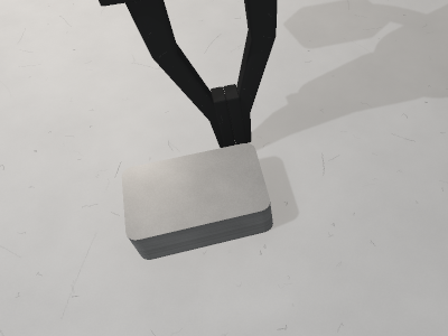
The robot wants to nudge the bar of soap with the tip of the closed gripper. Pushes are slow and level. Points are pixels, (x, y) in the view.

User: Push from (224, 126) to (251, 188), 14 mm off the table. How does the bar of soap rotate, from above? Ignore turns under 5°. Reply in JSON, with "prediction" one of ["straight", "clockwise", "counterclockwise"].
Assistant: {"prediction": "clockwise"}
